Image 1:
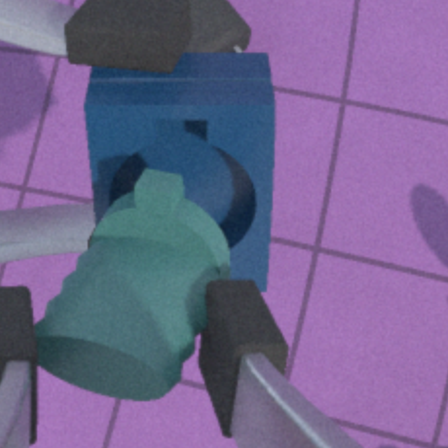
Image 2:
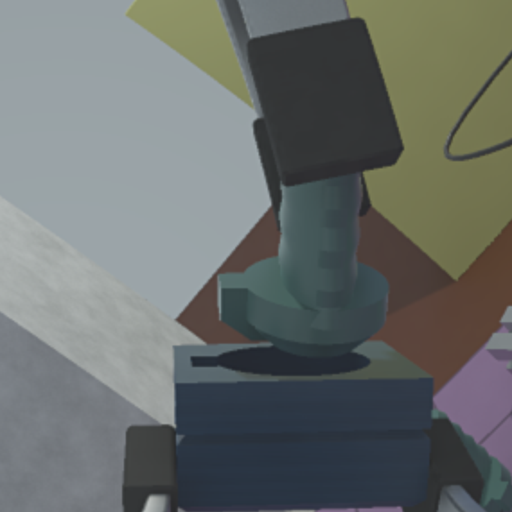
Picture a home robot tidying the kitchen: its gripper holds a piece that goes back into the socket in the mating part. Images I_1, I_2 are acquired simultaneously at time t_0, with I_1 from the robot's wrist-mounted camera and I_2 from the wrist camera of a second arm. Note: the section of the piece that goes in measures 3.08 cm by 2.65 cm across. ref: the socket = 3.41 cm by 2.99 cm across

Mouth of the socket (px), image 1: [182, 203]
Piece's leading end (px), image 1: [173, 233]
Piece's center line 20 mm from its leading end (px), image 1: [137, 296]
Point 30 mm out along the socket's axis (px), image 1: [177, 303]
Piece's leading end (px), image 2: [312, 335]
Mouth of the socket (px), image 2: [292, 359]
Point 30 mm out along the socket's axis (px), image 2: [290, 199]
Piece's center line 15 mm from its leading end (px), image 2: [317, 259]
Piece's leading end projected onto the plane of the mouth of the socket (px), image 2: [312, 360]
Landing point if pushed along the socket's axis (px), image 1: [174, 218]

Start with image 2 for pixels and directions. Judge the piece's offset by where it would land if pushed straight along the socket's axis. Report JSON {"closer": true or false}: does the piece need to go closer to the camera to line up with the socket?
{"closer": false}

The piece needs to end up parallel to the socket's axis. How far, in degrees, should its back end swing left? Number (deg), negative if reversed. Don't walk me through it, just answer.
+3

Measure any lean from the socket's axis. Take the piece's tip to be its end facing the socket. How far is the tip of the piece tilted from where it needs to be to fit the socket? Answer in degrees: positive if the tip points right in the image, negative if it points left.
-3°

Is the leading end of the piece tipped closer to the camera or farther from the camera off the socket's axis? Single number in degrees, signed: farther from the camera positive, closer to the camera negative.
+17

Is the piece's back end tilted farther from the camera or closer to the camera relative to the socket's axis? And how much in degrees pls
17 degrees closer

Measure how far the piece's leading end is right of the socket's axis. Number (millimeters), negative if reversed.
+3.9

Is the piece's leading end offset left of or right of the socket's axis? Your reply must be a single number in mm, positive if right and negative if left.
+3.9
